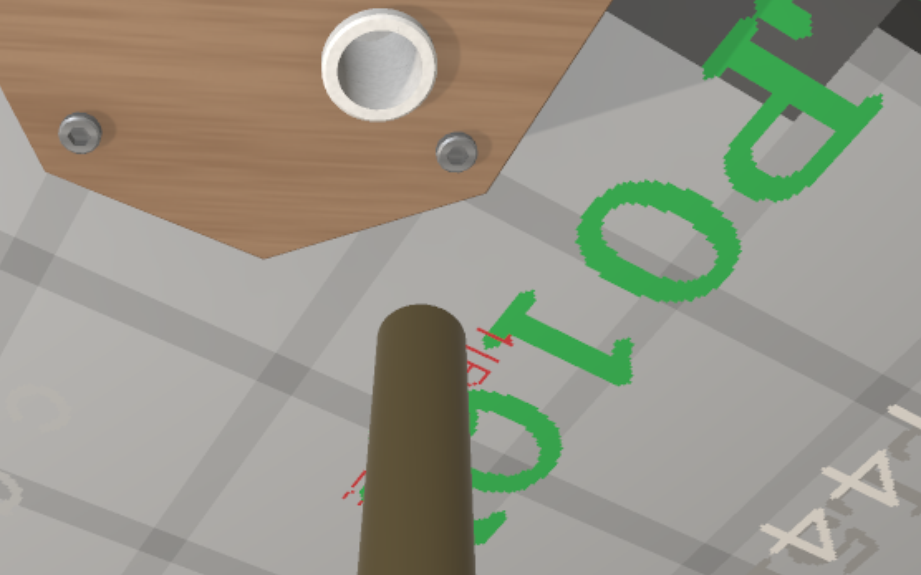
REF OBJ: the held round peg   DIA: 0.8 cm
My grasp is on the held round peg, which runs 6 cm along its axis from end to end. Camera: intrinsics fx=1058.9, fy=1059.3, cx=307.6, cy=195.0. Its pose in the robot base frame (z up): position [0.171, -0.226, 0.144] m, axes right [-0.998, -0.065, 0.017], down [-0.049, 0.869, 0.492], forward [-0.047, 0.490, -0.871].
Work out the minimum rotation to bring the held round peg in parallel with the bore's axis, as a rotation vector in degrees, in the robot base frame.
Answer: [-1, -7, 0]
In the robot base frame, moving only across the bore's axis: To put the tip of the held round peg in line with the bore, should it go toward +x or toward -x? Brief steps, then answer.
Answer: Move to the right ≈ 0.9 mm, along [-0.96, -0.27, 0.00]
Move further from the camera ≈ -9.7 mm, along [-0.27, 0.96, 0.00]
x: 0.9 × -0.96 + -9.7 × -0.27 = 1.8 mm
Answer: +x
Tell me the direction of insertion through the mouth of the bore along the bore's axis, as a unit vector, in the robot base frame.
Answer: [0.00, 0.00, -1.00]
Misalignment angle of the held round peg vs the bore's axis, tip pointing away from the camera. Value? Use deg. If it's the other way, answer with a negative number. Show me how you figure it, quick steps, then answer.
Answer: Tip at [421, 337]
20 mm back along its center line: [418, 496]
If it were straight, that would be at [451, 501]
The difference has a component of 9.2 px nearer to the camera
At about 9.83 px/mm, that's 9.2 / 9.83 = 0.9 mm
Its back end leans asin(0.9 / 20) = 3° that way, so its tip points further from the camera
Answer: 3
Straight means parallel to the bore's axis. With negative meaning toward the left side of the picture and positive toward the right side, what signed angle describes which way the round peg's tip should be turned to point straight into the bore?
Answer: -7°
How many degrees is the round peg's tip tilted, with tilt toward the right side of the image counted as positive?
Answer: 7°
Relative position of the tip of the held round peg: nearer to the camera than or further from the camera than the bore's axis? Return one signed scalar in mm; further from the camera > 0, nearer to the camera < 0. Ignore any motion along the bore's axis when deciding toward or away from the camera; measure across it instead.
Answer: 9.7
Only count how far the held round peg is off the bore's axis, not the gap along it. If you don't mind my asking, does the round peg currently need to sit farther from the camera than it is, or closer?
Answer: closer
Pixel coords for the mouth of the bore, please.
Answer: [379, 70]
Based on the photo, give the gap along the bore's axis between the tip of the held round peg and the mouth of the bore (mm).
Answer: 38.8
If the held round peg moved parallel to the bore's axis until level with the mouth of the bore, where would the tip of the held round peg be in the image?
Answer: [386, 144]
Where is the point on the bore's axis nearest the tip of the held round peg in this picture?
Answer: [414, 246]
